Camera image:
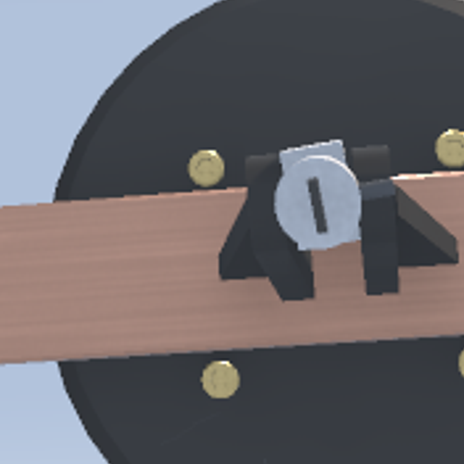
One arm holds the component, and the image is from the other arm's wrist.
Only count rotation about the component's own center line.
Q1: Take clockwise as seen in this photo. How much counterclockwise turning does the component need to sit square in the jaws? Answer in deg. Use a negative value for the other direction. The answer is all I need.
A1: -6
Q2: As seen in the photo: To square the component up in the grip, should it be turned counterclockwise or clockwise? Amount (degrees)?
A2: Clockwise, 6 degrees
